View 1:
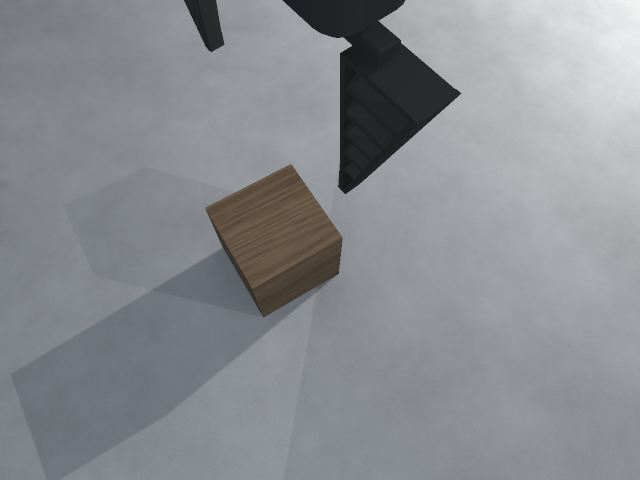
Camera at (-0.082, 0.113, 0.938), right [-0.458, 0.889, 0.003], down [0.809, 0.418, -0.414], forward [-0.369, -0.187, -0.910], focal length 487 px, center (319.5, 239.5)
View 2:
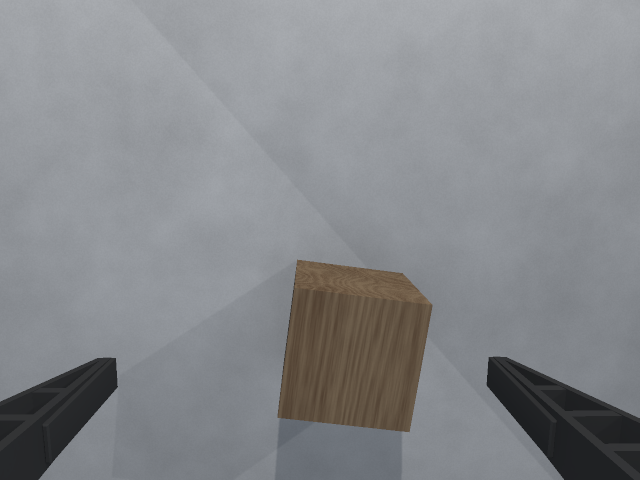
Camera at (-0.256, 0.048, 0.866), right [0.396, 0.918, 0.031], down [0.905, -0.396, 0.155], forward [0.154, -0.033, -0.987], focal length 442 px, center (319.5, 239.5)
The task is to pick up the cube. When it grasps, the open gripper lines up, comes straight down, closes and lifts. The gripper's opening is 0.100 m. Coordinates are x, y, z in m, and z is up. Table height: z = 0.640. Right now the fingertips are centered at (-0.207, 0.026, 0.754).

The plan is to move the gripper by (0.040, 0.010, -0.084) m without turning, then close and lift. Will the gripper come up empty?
No
